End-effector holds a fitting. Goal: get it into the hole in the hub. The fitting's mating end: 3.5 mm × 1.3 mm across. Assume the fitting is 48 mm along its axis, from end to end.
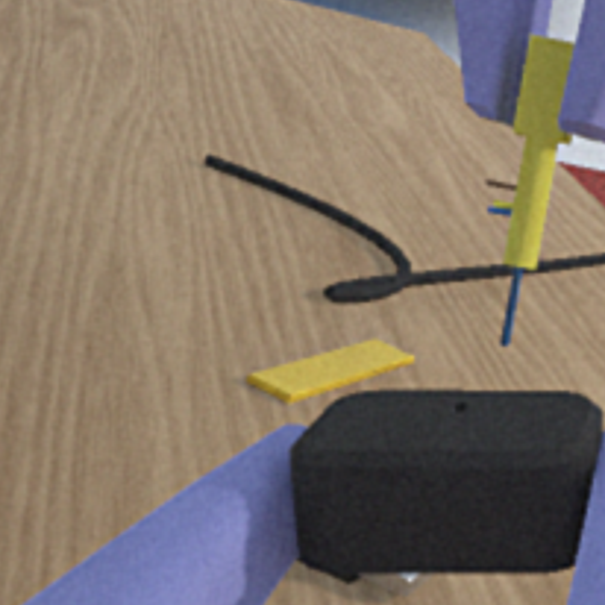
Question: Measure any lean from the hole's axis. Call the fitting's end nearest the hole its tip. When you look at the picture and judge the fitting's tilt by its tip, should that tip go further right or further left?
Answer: The tip should go further right.

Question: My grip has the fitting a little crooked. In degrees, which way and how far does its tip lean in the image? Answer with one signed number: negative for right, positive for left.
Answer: 13°

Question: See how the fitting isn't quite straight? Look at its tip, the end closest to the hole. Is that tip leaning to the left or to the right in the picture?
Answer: Left

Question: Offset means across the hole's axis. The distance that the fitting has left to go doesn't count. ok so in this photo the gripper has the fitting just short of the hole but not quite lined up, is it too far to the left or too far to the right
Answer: too far to the right

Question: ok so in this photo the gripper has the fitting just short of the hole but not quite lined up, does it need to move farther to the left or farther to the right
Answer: farther to the left

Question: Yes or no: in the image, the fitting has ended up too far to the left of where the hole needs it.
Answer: No

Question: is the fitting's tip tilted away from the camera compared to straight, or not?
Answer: no

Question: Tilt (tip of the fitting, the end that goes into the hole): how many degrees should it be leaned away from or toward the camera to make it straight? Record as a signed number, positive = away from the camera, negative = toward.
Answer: 11°

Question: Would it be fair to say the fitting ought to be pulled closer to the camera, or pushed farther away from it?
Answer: pulled

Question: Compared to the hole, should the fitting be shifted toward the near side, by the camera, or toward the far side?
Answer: Toward the near side, 26 mm.

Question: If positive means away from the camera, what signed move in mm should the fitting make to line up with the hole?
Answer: -26 mm
